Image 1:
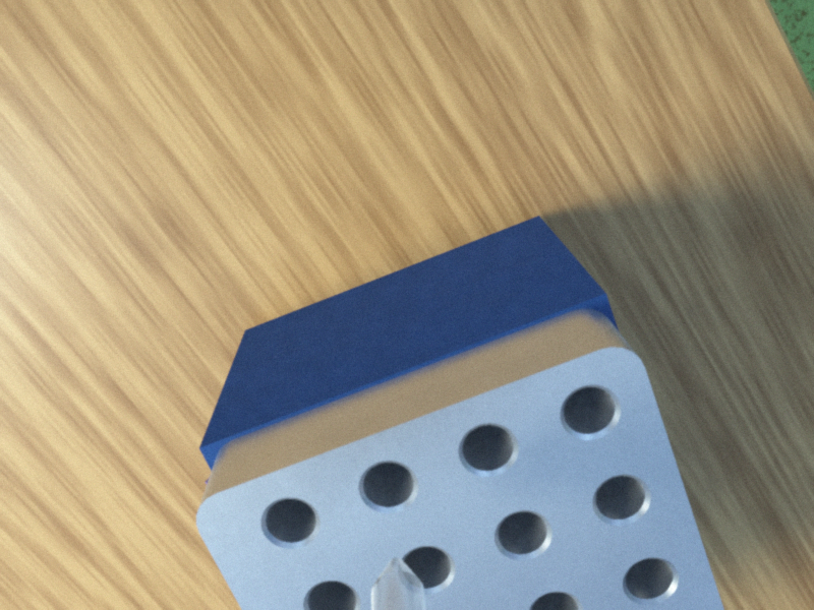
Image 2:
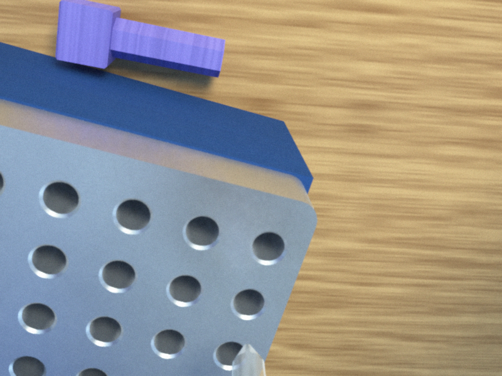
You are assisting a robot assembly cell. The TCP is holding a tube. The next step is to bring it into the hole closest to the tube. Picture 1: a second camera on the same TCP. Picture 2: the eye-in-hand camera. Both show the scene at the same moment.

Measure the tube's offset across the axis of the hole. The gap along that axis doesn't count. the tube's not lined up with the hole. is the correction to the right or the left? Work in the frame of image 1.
to the left
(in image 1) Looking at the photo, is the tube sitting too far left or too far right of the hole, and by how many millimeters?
Too far right, 0.8 mm
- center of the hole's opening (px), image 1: (388, 487)
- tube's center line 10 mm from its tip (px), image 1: (398, 596)
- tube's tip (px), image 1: (396, 562)
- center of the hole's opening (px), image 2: (249, 304)
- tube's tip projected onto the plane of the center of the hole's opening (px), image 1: (392, 496)
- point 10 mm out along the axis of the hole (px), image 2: (251, 320)
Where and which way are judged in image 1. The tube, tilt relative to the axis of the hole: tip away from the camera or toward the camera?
toward
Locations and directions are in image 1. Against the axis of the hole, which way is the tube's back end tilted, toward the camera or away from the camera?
away
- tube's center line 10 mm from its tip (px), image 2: (248, 367)
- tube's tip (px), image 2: (247, 347)
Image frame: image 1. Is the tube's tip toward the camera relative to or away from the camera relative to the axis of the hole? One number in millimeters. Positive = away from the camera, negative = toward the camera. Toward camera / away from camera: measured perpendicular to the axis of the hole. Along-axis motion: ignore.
2.4
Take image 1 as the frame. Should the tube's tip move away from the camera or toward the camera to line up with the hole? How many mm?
toward, 2.4 mm
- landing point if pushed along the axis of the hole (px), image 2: (242, 302)
